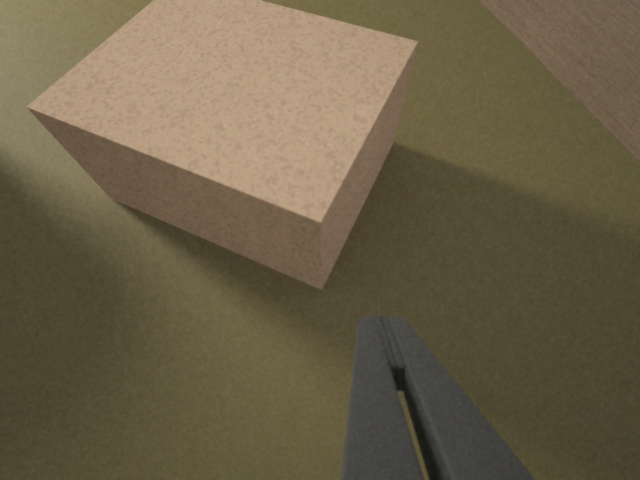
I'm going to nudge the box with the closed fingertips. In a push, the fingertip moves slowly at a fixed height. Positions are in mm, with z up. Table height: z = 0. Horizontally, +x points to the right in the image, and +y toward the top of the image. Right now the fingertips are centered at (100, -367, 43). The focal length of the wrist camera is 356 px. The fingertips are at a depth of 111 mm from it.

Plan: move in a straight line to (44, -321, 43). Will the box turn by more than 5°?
No.

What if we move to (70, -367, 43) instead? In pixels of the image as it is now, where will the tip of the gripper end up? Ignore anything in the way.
(285, 325)

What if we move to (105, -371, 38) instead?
(396, 341)

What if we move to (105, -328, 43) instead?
(385, 217)
